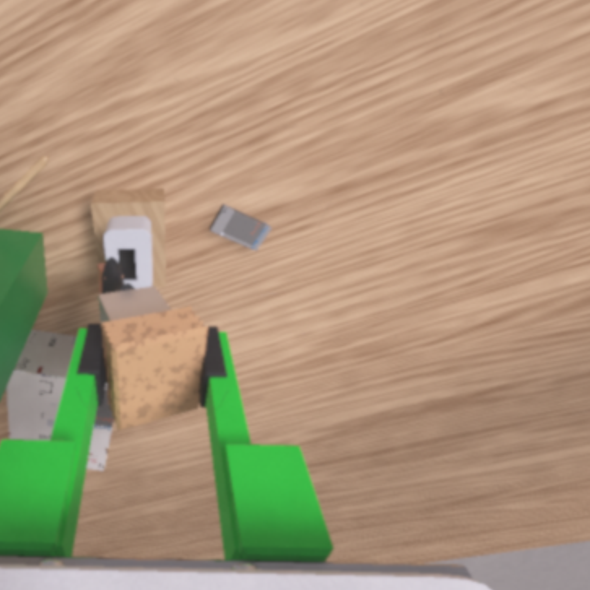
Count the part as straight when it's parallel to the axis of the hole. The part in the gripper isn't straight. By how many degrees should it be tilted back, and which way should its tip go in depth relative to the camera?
7°, tip toward the camera
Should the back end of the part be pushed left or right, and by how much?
Left, 19°
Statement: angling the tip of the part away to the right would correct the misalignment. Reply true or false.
true
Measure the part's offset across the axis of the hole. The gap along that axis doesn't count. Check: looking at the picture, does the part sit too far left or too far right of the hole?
Too far left
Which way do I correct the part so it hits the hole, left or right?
right
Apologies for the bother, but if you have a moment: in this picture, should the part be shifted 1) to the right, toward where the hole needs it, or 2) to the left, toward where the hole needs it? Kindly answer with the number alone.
1
